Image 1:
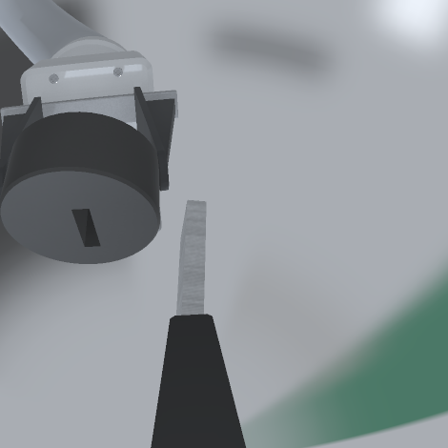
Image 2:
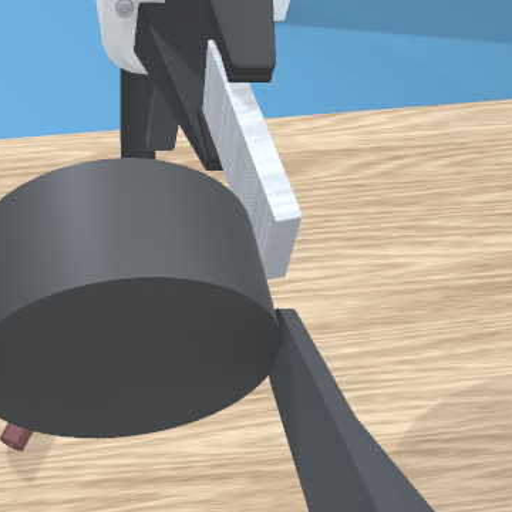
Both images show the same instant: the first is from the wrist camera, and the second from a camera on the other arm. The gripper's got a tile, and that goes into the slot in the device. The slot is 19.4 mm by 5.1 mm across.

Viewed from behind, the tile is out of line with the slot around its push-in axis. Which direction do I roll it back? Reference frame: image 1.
Counterclockwise
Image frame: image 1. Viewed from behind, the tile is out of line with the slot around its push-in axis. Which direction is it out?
Clockwise
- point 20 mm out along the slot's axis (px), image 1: [81, 288]
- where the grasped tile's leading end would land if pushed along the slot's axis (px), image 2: [288, 277]
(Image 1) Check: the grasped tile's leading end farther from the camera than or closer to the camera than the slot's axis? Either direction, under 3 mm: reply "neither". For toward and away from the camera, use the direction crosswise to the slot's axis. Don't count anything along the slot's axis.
closer
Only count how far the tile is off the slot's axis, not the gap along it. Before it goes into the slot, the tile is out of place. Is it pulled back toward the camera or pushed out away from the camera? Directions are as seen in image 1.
Pulled back
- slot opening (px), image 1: [86, 228]
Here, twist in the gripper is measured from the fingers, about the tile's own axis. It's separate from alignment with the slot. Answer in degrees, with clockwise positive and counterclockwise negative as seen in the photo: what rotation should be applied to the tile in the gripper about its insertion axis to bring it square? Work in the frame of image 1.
-7°
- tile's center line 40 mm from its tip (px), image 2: [225, 100]
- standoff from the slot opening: 6 mm
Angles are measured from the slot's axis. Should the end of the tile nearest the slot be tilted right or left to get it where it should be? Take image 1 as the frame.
left
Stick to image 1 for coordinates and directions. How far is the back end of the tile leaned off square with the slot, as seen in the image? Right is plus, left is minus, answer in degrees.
-5°
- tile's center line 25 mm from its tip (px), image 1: [189, 307]
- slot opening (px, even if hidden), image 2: [124, 248]
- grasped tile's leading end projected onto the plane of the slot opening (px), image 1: [191, 202]
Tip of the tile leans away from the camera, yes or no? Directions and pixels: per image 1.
No
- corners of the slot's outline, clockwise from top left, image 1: [71, 209], [89, 208], [100, 246], [84, 246]
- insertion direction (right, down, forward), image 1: [-0.03, -0.76, 0.65]
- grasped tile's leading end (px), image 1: [192, 220]
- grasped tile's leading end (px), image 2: [281, 250]
